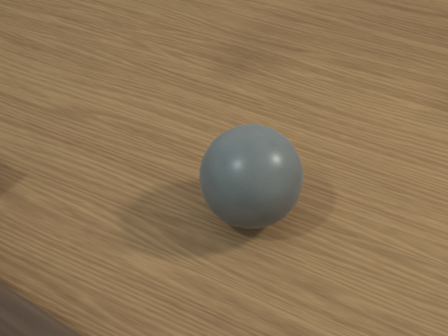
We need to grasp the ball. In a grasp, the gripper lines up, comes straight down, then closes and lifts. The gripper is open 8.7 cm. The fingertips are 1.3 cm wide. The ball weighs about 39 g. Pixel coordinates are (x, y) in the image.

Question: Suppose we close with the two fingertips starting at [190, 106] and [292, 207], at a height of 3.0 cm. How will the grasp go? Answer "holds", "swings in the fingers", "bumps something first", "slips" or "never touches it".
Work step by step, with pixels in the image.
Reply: Way in: clear.
The fingers overlap it by 2.0 cm from their tips.
Width at the pads: 4.8 cm
Once gripped, the pads press on it about 10° from head-on.
Weight: about 39 g
Center of mass: [251, 176], 0.1 cm horizontally from the middle of where it's gripped
The pads can hold that.
Answer: holds
